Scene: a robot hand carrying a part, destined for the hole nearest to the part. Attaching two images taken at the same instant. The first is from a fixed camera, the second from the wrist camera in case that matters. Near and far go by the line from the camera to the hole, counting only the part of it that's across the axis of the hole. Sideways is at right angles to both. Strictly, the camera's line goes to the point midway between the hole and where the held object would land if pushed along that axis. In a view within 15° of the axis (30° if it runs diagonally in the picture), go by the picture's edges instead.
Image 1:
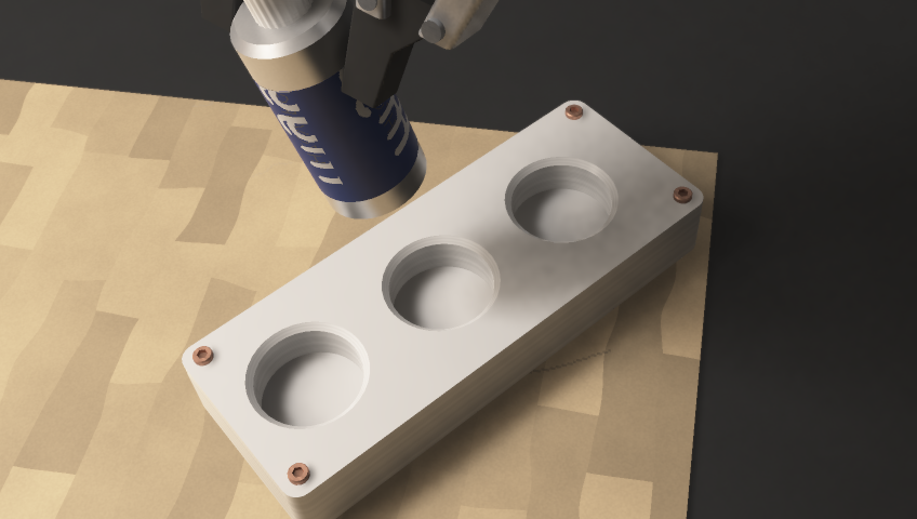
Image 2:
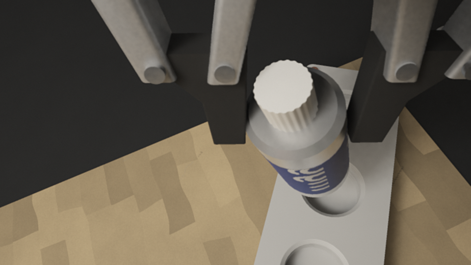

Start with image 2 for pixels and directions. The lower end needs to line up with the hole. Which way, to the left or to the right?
right
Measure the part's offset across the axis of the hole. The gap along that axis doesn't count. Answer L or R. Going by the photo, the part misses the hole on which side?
L
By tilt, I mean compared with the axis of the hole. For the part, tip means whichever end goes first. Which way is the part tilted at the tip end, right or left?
Right
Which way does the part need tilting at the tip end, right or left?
Left
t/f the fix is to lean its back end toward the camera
false
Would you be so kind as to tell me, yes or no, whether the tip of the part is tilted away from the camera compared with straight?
Yes
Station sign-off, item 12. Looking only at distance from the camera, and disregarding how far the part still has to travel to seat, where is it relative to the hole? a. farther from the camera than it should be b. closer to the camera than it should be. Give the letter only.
b
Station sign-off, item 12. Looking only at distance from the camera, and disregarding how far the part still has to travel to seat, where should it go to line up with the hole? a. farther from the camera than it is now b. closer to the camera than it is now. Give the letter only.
a
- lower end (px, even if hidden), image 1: (378, 181)
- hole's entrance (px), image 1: (440, 281)
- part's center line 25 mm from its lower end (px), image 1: (341, 113)
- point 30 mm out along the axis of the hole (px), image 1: (431, 211)
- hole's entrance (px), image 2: (331, 185)
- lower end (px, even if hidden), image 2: (314, 165)
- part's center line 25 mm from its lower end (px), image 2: (307, 146)
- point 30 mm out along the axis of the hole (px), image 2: (340, 162)
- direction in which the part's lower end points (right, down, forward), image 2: [0.32, 0.34, 0.89]
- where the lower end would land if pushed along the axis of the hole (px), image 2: (309, 195)
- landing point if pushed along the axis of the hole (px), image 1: (395, 275)
